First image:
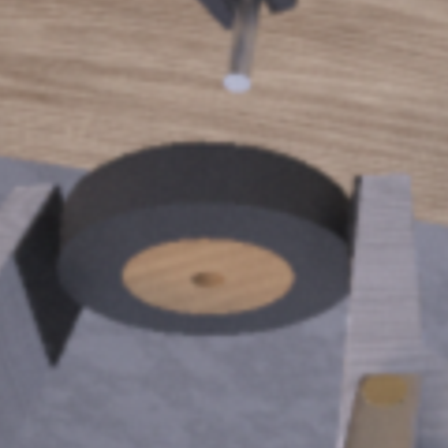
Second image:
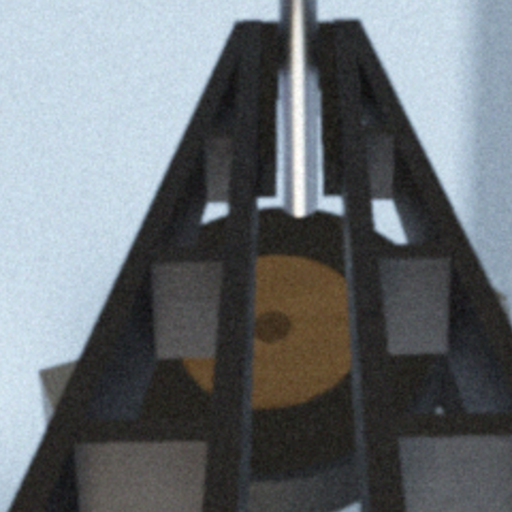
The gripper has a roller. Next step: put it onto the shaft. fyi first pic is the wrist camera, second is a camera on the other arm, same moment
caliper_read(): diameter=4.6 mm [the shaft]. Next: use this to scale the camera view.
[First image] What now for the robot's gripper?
Tilt the roller's rear end 6° left and 3° toward the camera, pivoting on its leading end. Shift the roller 1.3 mm right and 5.2 mm toward the camera. Then guide it straight on.
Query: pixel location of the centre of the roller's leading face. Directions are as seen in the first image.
[208, 221]
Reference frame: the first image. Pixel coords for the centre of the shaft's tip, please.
[236, 83]
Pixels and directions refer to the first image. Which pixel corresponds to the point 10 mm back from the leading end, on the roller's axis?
[207, 277]
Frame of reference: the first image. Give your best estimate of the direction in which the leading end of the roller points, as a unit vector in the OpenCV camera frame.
[-0.09, -0.89, 0.44]
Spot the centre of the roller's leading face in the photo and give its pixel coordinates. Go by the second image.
[271, 326]
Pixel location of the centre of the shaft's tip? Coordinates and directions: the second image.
[300, 203]
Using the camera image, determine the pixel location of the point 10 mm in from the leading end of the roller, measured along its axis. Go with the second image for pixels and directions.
[277, 372]
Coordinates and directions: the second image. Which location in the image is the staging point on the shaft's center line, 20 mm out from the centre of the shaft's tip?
[301, 317]
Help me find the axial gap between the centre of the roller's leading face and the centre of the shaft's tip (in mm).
25.1
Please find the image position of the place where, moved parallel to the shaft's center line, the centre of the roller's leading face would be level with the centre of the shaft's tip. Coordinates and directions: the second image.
[268, 186]
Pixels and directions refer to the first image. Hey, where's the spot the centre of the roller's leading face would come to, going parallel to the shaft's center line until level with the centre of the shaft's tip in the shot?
[226, 101]
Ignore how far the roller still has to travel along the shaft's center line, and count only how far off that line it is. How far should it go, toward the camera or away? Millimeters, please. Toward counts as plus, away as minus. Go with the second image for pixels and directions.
+3.4 mm
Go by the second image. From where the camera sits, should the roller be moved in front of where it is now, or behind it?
in front
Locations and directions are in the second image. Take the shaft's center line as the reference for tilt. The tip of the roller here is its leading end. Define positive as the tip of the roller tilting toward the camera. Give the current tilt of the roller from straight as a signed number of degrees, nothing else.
6
